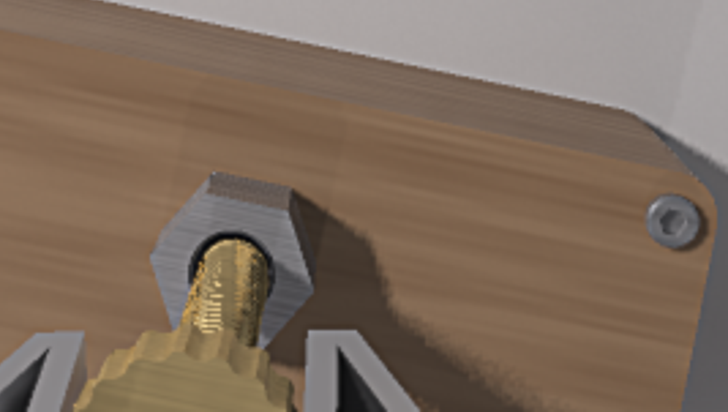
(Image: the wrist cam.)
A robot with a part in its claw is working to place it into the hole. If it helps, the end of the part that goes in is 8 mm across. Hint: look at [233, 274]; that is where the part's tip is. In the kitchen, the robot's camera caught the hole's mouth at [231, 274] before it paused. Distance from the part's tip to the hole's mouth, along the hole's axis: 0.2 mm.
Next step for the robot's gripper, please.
It's lined up and straight, so push it straight in.
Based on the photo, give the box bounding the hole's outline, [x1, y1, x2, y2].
[192, 234, 270, 313]
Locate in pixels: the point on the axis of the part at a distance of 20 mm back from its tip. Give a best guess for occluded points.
[217, 336]
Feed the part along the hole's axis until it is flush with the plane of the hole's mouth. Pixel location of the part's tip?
[234, 274]
